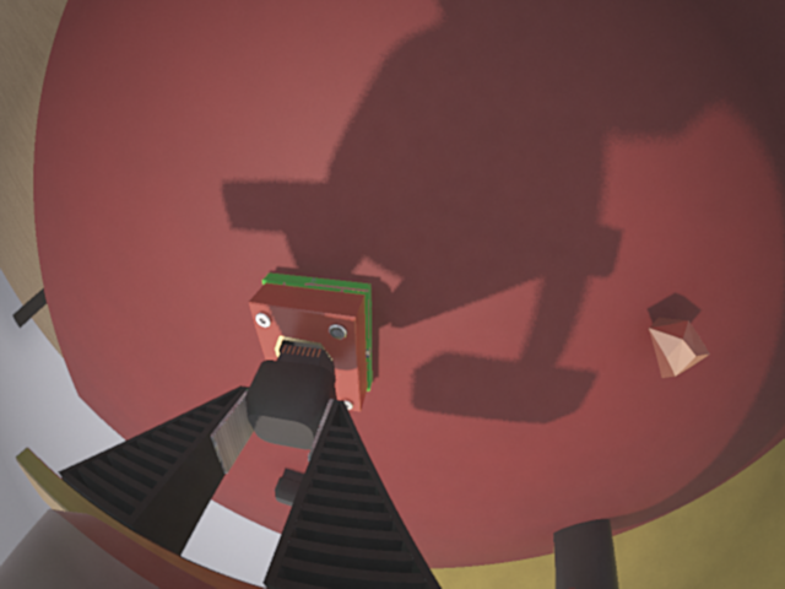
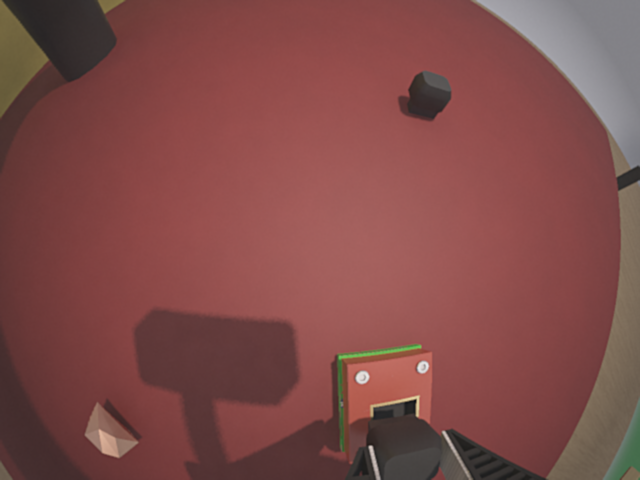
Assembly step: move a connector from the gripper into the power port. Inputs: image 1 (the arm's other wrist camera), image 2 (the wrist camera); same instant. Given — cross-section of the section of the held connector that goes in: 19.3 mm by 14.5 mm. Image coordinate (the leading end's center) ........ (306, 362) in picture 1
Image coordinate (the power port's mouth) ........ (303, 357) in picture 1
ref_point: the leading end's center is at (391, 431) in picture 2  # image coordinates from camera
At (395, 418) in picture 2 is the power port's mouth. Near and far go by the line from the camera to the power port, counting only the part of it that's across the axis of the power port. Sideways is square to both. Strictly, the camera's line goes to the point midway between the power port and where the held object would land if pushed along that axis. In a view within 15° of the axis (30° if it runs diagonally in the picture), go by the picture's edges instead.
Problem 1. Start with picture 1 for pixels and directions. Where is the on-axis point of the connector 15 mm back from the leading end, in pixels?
(294, 397)
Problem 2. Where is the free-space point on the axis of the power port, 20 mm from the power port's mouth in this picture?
(281, 401)
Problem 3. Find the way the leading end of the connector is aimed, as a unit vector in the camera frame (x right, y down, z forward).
[0.06, -0.55, 0.83]
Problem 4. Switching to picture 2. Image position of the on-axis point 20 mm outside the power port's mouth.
(415, 438)
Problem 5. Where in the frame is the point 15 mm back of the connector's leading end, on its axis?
(401, 450)
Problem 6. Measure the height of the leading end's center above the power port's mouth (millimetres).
5.0
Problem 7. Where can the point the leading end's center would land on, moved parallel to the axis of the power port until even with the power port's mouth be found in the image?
(387, 426)
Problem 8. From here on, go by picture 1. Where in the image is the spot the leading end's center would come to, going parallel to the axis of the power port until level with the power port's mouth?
(311, 351)
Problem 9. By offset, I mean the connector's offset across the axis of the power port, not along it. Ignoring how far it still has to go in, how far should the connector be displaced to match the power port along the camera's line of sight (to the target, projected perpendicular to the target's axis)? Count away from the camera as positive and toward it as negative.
+4.9 mm
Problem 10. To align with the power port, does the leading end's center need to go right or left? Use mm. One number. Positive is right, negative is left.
-1.6
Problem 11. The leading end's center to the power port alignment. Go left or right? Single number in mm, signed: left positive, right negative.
1.6
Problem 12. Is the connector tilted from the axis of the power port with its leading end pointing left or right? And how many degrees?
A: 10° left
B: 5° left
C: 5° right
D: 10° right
B
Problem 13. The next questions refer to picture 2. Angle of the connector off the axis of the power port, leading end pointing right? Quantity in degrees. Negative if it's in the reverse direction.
5
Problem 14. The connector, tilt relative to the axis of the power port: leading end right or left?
right
